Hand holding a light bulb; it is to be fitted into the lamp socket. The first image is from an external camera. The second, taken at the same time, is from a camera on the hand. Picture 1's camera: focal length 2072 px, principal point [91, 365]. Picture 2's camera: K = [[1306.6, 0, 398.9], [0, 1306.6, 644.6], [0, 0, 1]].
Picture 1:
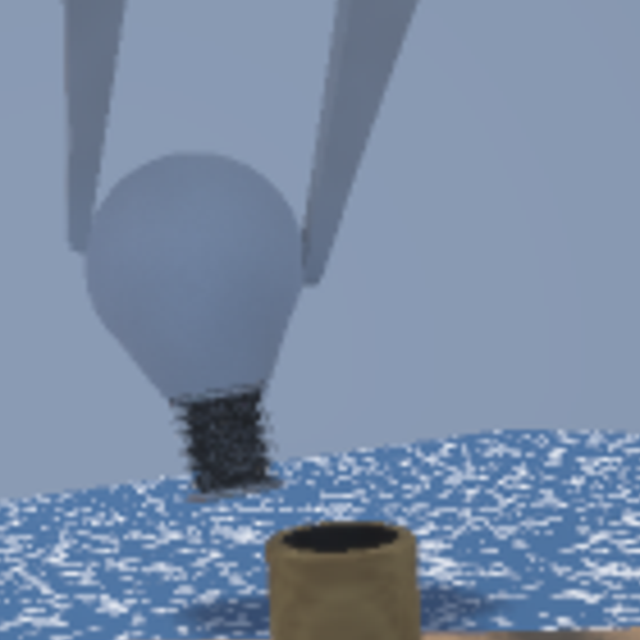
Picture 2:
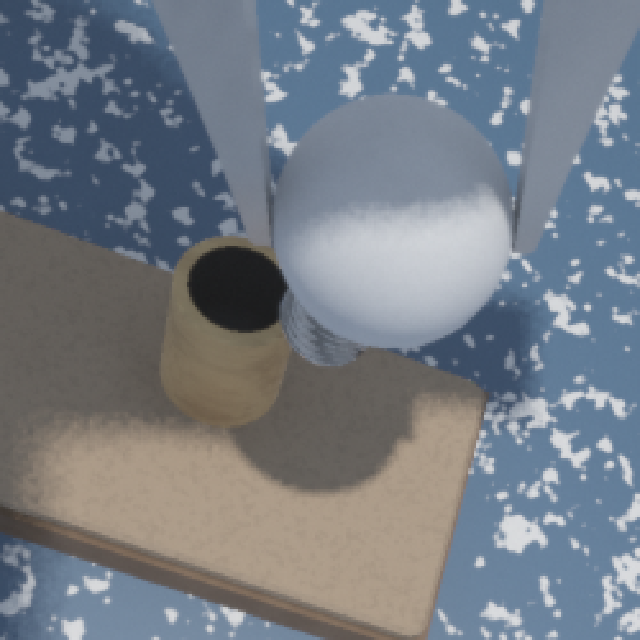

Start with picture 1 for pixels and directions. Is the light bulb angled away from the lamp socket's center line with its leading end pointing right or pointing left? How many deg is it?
7° right
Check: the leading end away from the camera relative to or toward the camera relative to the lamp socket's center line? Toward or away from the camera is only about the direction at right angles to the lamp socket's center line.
away
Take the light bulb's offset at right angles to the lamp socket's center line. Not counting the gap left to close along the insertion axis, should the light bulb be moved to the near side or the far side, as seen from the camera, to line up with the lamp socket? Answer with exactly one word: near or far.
near
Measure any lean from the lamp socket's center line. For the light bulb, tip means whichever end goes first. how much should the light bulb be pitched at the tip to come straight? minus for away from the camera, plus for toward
-11°
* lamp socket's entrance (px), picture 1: [340, 537]
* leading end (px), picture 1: [236, 495]
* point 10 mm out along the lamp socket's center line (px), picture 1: [336, 462]
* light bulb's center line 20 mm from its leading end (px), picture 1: [209, 346]
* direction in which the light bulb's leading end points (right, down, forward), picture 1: [0.18, 0.98, -0.05]
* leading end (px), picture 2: [325, 322]
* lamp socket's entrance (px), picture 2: [239, 288]
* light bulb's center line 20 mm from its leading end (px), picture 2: [365, 264]
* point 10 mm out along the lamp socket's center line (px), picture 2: [249, 245]
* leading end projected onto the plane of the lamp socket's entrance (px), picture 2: [318, 342]
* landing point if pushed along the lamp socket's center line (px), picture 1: [239, 533]
